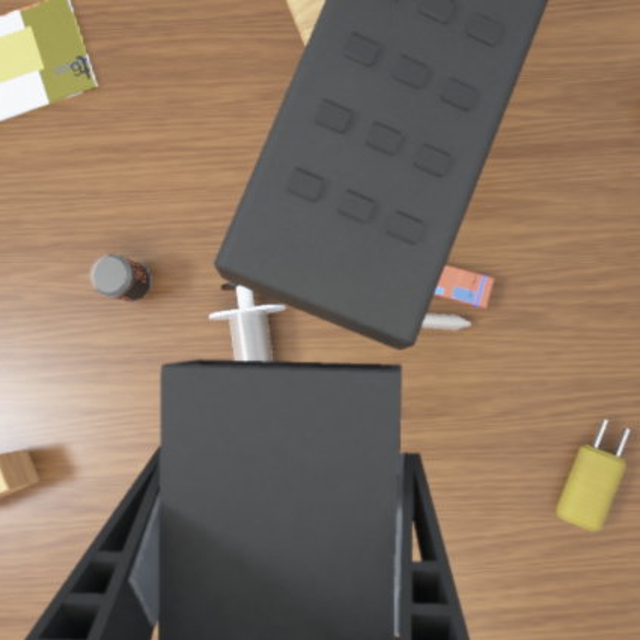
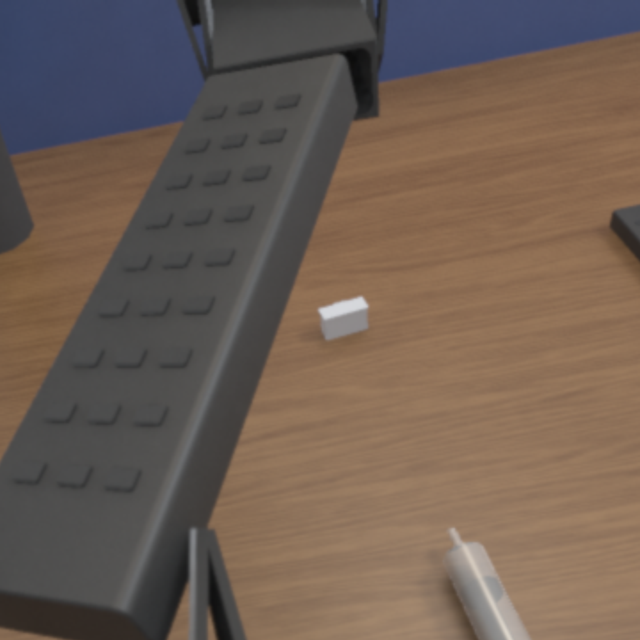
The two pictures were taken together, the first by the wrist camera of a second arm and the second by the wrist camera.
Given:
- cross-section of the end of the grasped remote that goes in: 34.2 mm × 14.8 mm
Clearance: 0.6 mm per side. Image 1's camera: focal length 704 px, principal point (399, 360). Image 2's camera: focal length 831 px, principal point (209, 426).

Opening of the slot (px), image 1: (290, 364)
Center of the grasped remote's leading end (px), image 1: (313, 310)
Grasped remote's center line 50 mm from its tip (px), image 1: (421, 45)
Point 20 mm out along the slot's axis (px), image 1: (292, 248)
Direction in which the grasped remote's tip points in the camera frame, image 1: [-0.36, 0.93, -0.10]
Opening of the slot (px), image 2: (298, 93)
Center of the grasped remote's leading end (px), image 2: (280, 94)
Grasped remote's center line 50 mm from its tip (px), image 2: (216, 237)
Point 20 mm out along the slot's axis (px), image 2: (305, 128)
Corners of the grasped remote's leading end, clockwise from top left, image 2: (203, 76), (345, 51), (359, 112), (224, 131)
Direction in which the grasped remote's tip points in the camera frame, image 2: [0.30, -0.79, 0.54]
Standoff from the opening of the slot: 9.2 mm
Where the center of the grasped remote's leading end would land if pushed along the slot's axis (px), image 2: (278, 78)
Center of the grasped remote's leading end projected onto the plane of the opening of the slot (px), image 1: (312, 366)
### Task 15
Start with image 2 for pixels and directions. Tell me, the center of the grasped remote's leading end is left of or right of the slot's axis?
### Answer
Left
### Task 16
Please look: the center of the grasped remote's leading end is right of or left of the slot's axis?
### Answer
Left
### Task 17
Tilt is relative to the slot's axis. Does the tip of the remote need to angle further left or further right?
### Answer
Further left
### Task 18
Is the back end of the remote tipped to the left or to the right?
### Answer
left
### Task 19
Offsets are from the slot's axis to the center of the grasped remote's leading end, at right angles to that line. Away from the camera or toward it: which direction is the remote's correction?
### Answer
Away from the camera.
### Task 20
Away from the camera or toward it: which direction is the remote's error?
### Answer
Toward the camera.
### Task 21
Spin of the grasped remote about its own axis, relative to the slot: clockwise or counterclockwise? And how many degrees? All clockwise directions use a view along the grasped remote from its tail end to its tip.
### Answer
Counterclockwise, 8.6°
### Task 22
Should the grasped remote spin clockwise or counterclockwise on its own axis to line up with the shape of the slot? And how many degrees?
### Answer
Clockwise, 8.6°
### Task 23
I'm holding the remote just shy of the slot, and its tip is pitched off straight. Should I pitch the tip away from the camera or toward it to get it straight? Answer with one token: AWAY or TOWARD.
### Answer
AWAY
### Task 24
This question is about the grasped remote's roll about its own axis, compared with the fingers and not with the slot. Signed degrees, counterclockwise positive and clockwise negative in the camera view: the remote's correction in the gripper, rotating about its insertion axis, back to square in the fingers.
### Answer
-20.6°
